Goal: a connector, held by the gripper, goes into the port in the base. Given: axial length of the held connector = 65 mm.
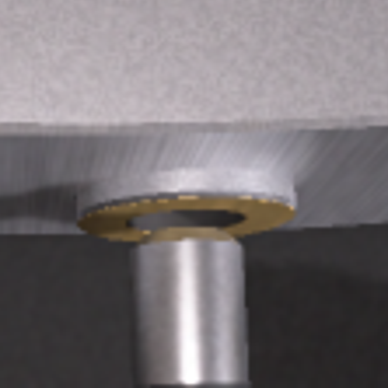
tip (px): [185, 233]
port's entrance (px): [186, 221]
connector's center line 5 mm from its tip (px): [188, 318]
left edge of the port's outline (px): [126, 223]
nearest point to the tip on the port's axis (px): [187, 241]
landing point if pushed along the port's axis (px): [184, 212]
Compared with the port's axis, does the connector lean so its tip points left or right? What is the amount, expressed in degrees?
right, 1 degree
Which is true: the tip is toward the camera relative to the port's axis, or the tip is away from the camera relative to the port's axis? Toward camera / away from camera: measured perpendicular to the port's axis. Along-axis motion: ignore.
toward
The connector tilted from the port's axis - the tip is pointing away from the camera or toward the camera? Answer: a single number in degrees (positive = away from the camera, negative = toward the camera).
-1
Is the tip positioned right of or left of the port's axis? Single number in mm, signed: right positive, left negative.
-0.1
